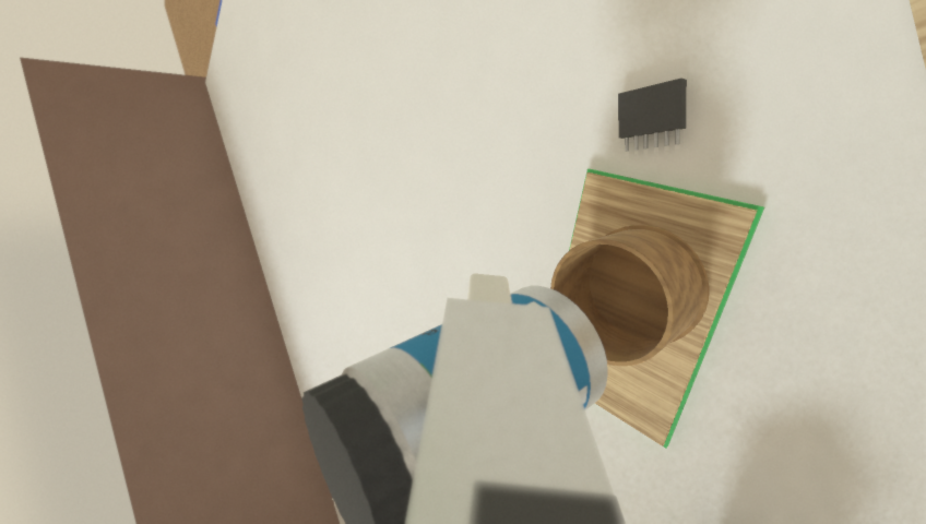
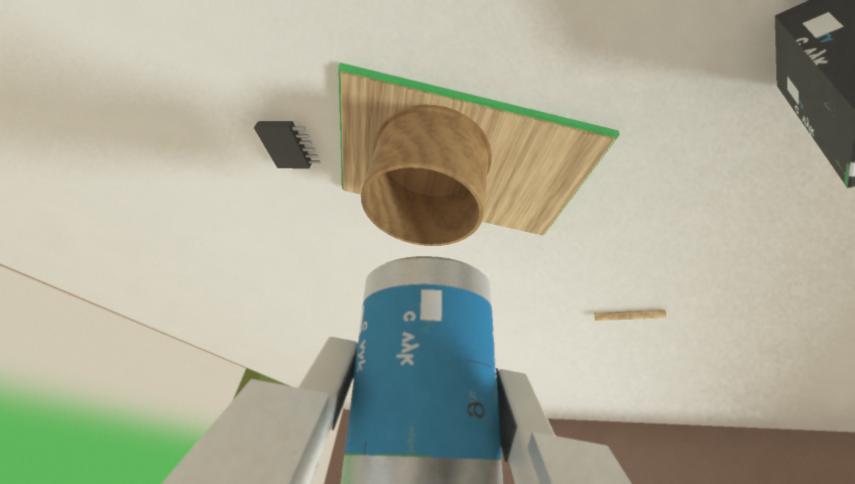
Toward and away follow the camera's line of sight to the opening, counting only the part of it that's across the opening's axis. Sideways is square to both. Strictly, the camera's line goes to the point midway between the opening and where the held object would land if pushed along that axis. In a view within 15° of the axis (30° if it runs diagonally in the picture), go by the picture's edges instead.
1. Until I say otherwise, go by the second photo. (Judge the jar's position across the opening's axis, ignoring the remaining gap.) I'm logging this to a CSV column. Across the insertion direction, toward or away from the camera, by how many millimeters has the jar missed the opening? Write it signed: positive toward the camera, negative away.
-1

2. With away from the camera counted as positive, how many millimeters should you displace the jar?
-1 mm

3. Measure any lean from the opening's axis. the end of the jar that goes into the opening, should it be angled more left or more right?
right

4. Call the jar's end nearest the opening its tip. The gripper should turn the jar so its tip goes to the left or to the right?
So the tip goes to the right.

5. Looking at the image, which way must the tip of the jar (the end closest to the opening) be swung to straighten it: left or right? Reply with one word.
right

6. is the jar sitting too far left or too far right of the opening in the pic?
too far right

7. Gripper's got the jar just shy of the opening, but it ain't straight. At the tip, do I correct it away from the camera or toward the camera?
Away
